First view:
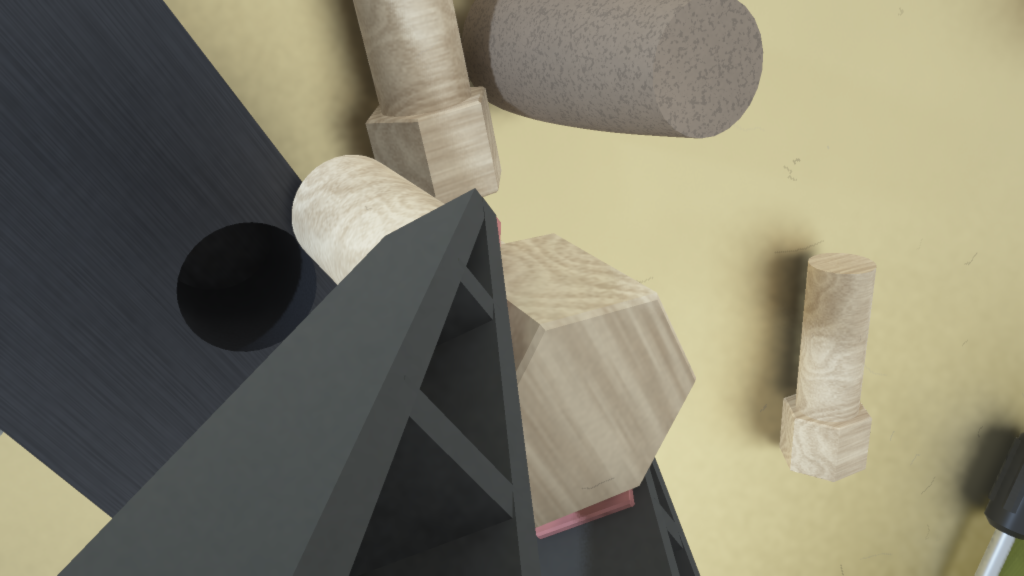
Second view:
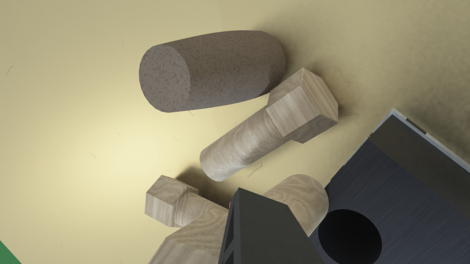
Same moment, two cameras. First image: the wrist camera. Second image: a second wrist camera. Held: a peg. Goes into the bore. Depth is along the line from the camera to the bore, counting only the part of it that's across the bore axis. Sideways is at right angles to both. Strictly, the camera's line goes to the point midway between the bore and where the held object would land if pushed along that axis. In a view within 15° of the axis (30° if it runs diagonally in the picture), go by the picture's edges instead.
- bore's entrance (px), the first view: [249, 288]
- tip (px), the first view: [349, 212]
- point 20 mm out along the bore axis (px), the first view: [277, 331]
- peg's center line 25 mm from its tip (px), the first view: [413, 265]
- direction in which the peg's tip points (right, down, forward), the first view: [-0.52, -0.37, 0.77]
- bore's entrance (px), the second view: [348, 239]
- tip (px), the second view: [302, 200]
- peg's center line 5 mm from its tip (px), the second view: [297, 204]
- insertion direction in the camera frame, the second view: [0.52, -0.23, 0.82]
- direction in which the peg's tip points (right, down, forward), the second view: [0.47, -0.15, 0.87]
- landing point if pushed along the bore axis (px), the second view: [303, 199]
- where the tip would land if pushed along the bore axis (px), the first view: [347, 210]
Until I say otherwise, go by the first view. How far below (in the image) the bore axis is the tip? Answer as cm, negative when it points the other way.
-1.1
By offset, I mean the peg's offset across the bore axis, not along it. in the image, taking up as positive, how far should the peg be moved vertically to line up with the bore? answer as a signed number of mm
-11 mm
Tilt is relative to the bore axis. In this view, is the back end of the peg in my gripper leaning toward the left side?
No
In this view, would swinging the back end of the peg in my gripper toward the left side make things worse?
No
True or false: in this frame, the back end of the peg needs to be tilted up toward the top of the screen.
True
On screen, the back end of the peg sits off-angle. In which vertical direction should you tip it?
Up
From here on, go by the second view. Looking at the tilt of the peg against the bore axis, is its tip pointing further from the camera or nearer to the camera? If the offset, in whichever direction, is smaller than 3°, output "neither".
further
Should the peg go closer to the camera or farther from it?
Farther
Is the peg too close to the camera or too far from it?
Too close
